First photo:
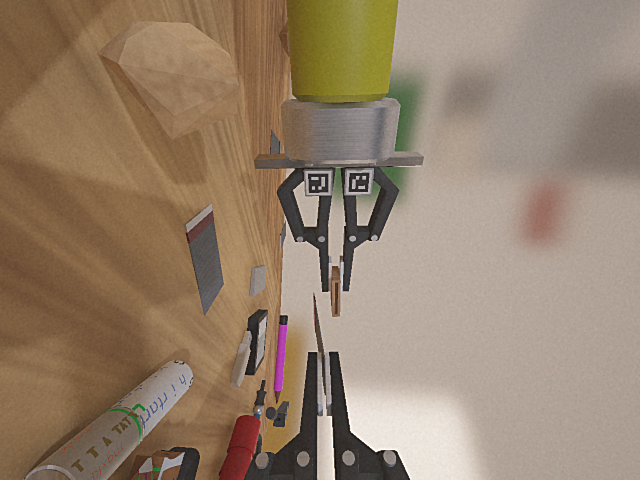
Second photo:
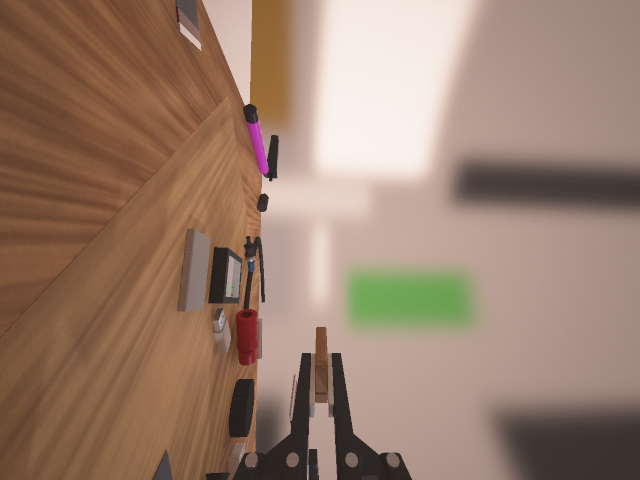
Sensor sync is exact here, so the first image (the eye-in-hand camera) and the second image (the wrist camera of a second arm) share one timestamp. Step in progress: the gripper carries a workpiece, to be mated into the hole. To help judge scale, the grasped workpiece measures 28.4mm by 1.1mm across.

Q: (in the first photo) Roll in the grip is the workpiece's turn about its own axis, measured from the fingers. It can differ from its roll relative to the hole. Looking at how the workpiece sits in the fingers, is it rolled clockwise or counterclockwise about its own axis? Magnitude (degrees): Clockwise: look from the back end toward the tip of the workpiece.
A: 0°
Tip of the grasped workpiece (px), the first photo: (314, 307)
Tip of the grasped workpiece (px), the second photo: (292, 392)
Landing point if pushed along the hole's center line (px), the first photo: (314, 299)
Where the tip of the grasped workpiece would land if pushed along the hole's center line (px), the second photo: (292, 378)
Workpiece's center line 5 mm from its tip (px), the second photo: (293, 399)

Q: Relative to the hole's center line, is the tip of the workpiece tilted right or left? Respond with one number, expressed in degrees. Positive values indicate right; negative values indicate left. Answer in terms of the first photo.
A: -7

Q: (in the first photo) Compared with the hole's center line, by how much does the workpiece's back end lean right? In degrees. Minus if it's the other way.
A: 7

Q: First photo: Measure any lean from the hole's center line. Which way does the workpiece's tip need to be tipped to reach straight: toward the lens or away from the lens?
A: Away from the lens, by 4°.

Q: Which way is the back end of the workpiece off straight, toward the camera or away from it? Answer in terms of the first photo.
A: Away from the camera, by 4°.
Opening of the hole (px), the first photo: (336, 299)
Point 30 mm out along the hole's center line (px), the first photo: (339, 325)
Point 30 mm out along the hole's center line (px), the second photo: (321, 420)
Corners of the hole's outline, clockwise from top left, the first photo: (334, 282), (337, 282), (337, 314), (334, 314)
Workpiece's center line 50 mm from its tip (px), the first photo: (323, 367)
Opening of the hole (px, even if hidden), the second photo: (321, 378)
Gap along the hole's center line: 10.1 mm
